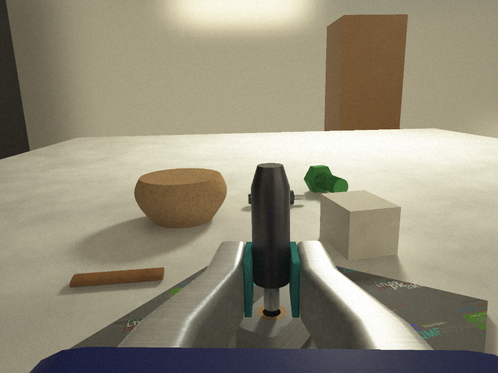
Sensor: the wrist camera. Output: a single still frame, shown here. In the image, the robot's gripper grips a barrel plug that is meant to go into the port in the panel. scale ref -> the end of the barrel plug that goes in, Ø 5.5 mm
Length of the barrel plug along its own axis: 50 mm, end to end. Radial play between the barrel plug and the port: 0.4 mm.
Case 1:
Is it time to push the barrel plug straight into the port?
Yes. It's lined up and straight, so slide it straight in.
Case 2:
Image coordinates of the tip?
[271, 308]
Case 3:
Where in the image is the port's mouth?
[271, 311]
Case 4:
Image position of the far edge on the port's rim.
[271, 307]
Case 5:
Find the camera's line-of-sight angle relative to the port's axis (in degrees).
58 degrees
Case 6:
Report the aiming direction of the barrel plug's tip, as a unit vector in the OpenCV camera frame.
[0.02, 0.97, 0.24]
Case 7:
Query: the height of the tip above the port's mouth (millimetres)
1 mm
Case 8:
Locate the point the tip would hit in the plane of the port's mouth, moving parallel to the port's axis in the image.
[271, 312]
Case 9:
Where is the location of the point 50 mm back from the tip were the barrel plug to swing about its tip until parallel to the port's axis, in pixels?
[270, 166]
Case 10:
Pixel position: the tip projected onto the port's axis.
[271, 308]
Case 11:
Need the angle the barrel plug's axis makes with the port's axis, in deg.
0 degrees
